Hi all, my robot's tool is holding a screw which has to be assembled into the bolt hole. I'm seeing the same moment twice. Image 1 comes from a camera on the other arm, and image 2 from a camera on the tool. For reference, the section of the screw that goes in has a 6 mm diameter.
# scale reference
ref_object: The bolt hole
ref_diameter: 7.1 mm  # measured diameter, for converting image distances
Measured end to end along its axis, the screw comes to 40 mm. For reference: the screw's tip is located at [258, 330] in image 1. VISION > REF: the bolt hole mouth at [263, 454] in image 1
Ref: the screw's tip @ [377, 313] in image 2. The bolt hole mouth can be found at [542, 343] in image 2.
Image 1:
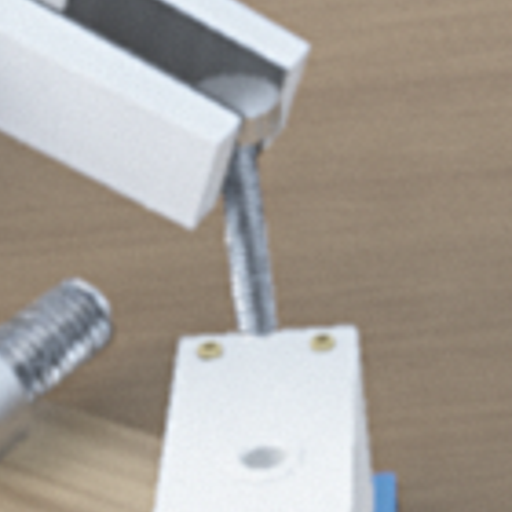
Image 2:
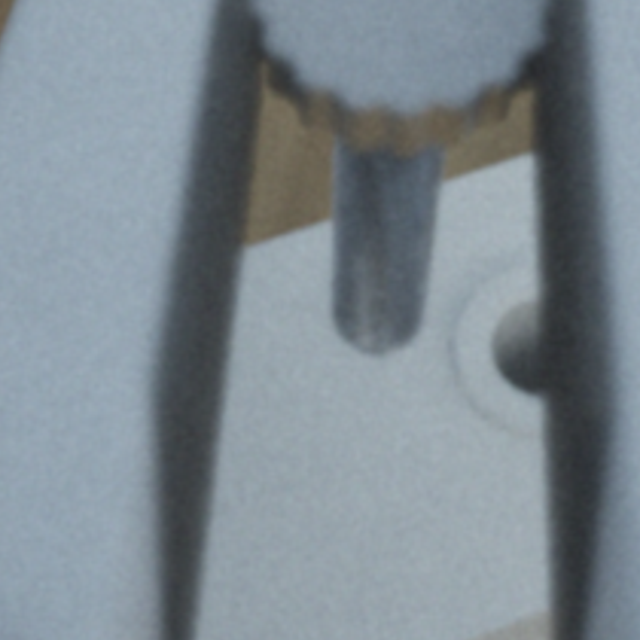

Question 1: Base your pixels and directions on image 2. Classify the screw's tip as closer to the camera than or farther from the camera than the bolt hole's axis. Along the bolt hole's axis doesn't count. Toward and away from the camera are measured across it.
closer

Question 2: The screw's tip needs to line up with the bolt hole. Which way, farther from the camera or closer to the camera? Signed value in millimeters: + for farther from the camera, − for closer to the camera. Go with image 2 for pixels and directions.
5.2

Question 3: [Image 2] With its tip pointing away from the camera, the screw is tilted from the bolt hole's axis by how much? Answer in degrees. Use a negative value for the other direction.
-2
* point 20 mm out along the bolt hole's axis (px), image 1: [247, 346]
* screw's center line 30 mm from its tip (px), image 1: [237, 158]
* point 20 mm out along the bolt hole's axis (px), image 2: [567, 227]
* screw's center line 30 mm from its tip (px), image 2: [395, 76]
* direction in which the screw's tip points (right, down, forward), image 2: [-0.07, 0.56, 0.83]
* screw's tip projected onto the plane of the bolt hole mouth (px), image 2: [375, 396]
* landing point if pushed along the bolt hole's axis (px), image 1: [269, 411]

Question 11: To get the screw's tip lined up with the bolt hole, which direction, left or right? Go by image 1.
left

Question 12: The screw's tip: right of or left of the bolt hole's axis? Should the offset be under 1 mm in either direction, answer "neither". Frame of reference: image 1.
right
